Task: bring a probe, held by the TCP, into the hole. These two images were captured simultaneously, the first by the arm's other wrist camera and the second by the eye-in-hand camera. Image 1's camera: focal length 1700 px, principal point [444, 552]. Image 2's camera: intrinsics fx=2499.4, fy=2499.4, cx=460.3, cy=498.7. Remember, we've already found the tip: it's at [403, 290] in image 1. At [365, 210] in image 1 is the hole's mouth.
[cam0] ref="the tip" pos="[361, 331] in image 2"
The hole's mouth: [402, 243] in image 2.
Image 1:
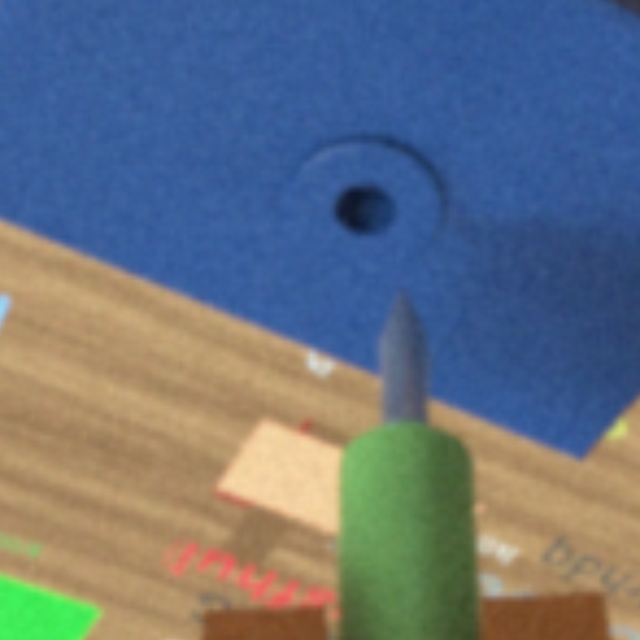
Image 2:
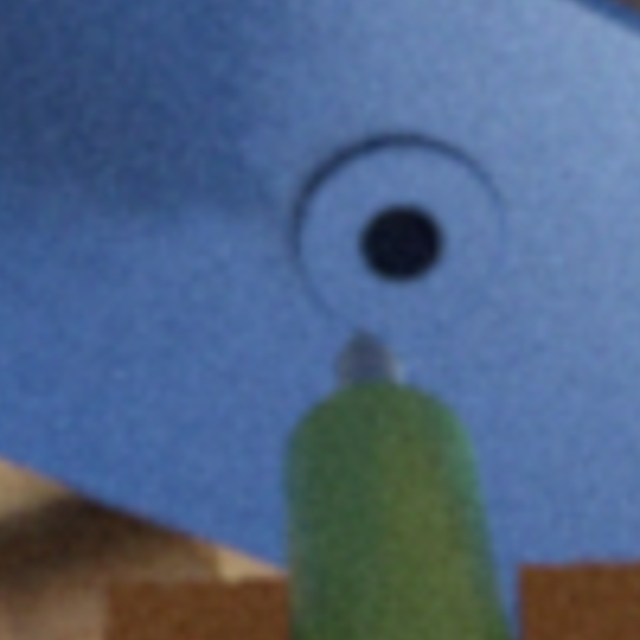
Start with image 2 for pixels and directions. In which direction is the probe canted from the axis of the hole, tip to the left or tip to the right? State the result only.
right

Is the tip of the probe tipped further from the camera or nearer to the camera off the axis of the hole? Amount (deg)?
further, 4°

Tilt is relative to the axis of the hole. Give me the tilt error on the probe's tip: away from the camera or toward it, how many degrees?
Away from the camera, 4°

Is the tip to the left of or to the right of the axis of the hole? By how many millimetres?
left, 4.6 mm
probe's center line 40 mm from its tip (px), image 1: [408, 599]
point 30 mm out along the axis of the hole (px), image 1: [353, 400]
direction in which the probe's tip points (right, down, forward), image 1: [-0.03, -0.80, 0.60]
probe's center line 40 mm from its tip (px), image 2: [392, 578]
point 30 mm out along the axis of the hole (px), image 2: [444, 415]
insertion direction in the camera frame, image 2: [-0.12, -0.50, 0.86]
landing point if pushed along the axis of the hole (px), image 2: [346, 255]
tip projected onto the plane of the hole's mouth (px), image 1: [406, 205]

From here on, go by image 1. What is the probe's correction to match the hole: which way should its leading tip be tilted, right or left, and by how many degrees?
Right, 2 degrees
